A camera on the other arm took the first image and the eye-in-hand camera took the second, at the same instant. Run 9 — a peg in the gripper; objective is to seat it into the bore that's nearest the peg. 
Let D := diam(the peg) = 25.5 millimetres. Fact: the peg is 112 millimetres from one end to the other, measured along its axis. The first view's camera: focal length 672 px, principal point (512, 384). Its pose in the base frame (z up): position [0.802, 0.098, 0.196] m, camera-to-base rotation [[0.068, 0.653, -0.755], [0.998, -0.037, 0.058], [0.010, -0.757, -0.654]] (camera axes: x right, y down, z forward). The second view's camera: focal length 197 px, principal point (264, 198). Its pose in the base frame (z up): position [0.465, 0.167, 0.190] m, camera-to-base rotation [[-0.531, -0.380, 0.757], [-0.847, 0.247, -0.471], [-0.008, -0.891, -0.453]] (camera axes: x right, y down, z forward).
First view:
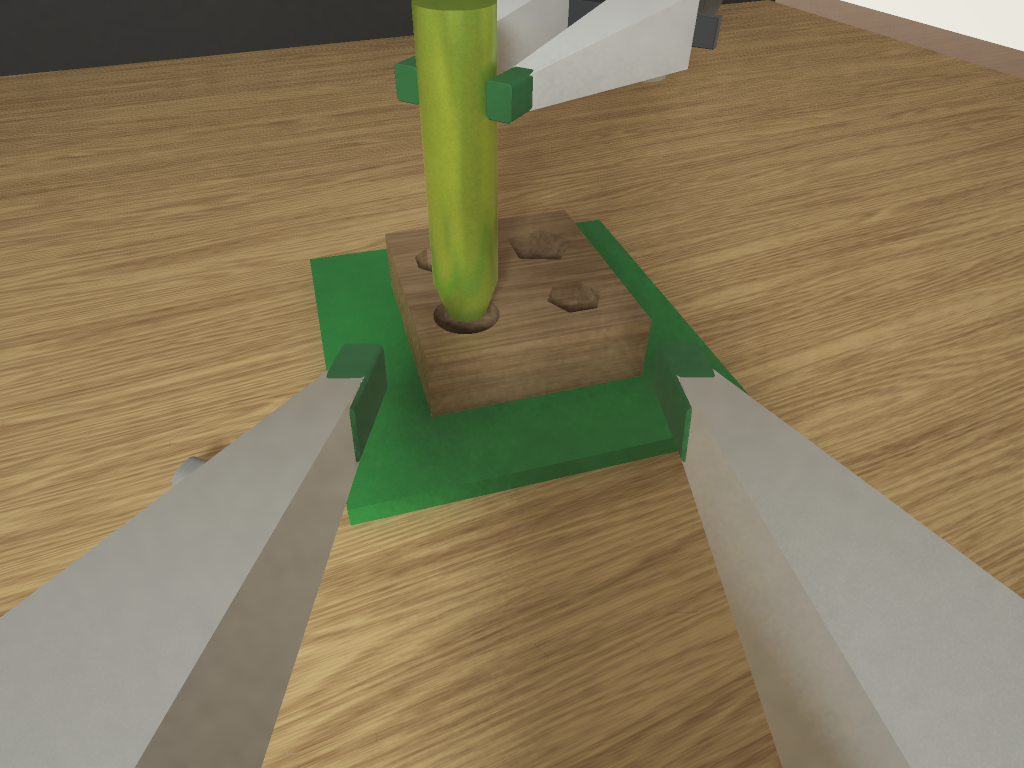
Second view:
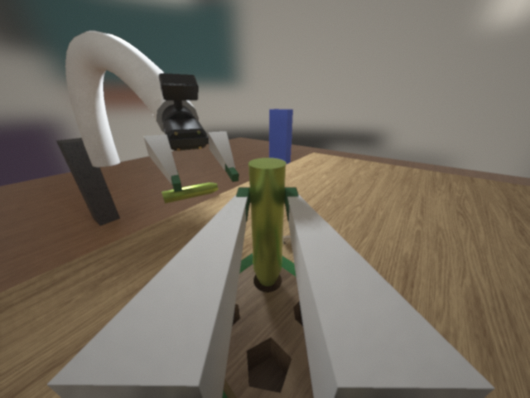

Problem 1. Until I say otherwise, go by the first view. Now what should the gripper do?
It's lined up and straight, so slide it straight in.
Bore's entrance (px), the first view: (466, 314)
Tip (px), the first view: (466, 310)
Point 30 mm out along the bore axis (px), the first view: (463, 249)
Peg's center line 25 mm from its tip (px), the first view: (464, 256)
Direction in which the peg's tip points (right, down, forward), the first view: [-0.01, 0.76, 0.65]
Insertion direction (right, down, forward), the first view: [-0.01, 0.76, 0.65]
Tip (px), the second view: (267, 279)
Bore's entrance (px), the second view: (267, 279)
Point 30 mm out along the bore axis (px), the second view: (267, 255)
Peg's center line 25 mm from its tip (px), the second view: (267, 258)
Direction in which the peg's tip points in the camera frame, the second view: [0.01, 0.89, 0.45]
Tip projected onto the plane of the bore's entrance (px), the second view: (267, 280)
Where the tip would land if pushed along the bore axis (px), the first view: (467, 314)
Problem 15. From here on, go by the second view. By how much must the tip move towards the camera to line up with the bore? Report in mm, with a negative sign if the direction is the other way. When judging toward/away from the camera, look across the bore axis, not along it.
-0.4
